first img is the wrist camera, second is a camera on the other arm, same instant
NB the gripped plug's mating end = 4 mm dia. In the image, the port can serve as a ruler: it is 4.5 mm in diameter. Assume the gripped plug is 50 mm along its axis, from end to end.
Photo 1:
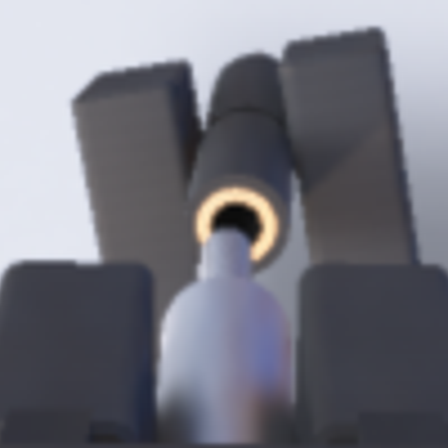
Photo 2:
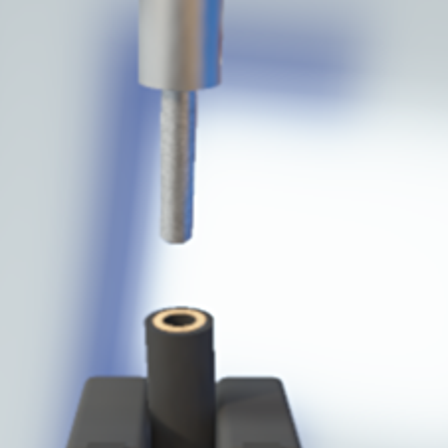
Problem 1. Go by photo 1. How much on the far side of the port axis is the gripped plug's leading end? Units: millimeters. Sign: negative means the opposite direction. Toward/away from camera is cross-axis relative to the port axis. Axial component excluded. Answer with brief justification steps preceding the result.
Photo 1: leading end at (226, 251), port at (236, 226)
Photo 2: leading end at (176, 241), port at (179, 320)
Let g be the gap along the axis, d the offset away from photo 1's camera, and s the offset to the right in photo 1
s ≈ -0.5 mm
In photo 1 it looks 2.0 mm out along the axis: 0.32 g + 0.95 d = 2.0
In photo 2 it looks 9.4 mm out along the axis: 0.91 g - 0.38 d - 0.13 s = 9.4
Solving: g = 9.8 mm, d = -1.2 mm
Answer: -1.2
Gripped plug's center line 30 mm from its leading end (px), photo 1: (225, 403)
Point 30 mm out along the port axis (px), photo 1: (215, 364)
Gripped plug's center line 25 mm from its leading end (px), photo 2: (181, 11)
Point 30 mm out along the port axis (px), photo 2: (171, 61)
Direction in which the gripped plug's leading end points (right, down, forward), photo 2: [-0.02, 0.84, 0.54]
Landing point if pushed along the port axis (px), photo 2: (179, 316)
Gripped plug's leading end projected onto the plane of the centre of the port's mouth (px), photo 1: (232, 212)
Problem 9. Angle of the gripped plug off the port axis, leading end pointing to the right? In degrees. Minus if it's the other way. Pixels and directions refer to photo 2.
-3
